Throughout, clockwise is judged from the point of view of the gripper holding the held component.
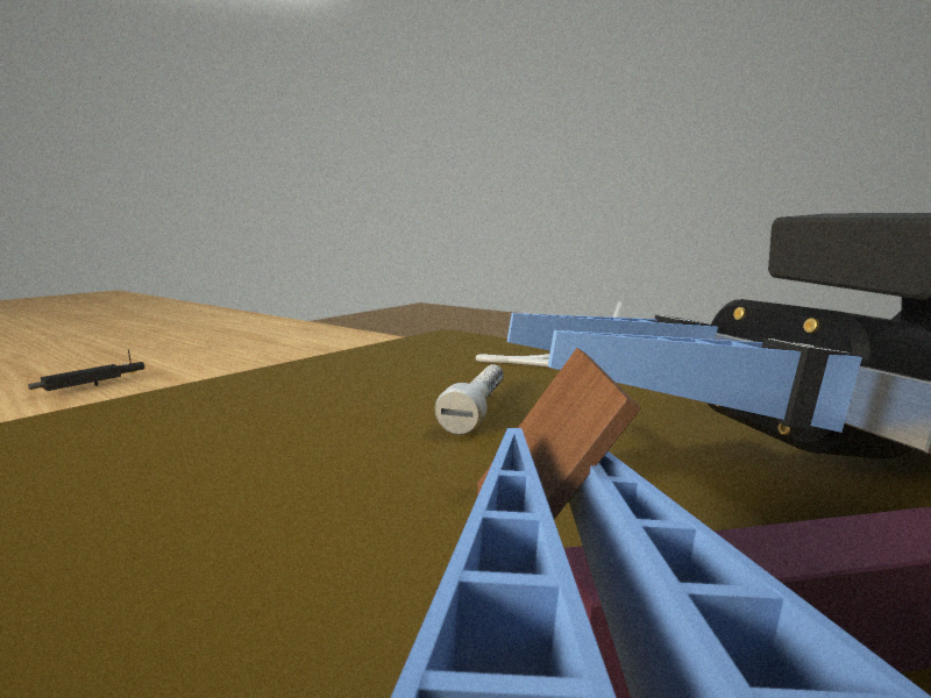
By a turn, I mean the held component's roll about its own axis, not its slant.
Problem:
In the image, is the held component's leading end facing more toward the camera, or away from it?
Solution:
away
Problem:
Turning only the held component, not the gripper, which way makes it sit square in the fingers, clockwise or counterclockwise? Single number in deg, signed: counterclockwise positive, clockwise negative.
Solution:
+30
